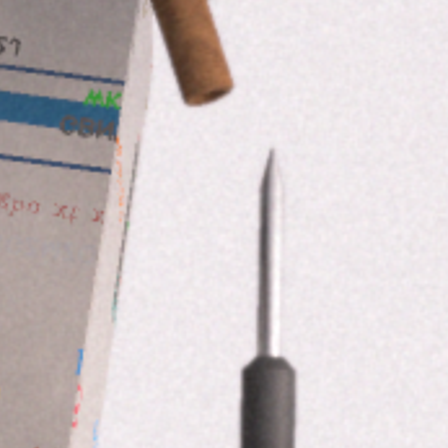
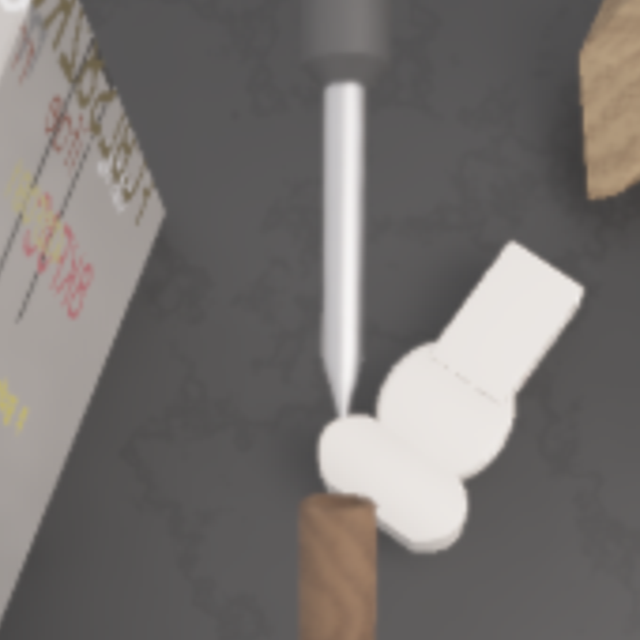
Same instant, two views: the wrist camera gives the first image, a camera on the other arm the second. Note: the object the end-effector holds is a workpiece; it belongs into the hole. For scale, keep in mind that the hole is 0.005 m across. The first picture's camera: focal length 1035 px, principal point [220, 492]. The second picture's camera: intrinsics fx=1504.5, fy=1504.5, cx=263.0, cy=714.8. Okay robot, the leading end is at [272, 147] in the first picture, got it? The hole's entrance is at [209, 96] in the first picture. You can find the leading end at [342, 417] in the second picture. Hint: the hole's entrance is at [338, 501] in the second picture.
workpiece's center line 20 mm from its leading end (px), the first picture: [270, 289]
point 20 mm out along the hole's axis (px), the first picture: [253, 232]
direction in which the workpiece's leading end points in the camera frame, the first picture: [0.01, -1.00, -0.09]
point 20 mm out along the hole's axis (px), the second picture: [339, 293]
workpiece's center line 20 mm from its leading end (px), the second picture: [344, 198]
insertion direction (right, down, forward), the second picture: [0.01, 0.92, 0.38]
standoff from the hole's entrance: 0.010 m
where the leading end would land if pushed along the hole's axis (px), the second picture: [341, 518]
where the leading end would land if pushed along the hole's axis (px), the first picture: [251, 81]

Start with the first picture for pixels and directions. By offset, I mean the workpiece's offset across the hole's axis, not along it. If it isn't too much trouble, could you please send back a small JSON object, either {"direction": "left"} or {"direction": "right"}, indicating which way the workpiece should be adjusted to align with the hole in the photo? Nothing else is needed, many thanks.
{"direction": "left"}

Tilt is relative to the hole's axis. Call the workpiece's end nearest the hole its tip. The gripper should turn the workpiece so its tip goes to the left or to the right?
So the tip goes to the left.

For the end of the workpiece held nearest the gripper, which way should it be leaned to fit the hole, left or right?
right
